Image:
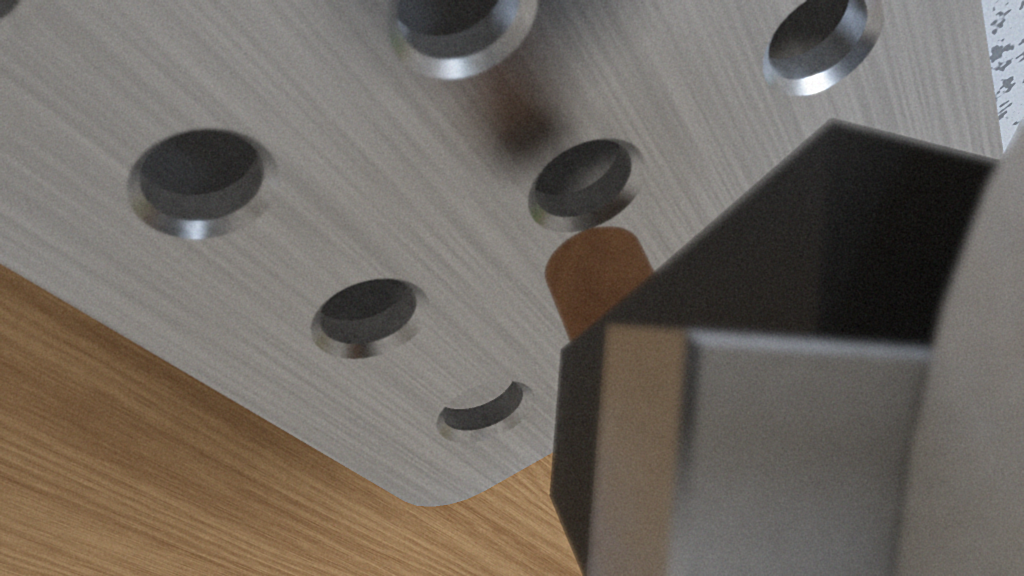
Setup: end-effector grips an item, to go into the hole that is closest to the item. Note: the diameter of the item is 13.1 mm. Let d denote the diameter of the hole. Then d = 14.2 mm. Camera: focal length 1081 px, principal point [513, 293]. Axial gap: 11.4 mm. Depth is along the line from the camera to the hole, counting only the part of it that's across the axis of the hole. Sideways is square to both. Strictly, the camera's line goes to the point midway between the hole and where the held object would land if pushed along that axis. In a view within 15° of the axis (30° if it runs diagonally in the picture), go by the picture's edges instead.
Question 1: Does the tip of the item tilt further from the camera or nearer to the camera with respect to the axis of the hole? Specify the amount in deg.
2.7° further
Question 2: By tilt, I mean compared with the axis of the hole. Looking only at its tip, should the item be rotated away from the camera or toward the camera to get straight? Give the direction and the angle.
Toward the camera, 2.7°
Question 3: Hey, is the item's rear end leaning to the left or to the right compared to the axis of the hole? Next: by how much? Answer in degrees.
2.1° left
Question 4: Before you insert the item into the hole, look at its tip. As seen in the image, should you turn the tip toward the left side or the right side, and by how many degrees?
The left side, 2.1 degrees
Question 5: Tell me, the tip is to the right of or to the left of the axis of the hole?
left
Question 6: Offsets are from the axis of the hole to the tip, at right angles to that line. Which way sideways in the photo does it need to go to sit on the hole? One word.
right
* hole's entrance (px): [587, 187]
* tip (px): [591, 258]
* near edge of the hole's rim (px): [572, 155]
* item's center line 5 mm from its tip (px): [603, 286]
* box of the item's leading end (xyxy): [549, 226, 633, 289]
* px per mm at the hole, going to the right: 7.4
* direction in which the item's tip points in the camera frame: [-0.27, -0.72, 0.64]
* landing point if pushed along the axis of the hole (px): [561, 198]
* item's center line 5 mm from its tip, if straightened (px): [605, 287]
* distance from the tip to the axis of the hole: 4 mm
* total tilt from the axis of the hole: 3.4°
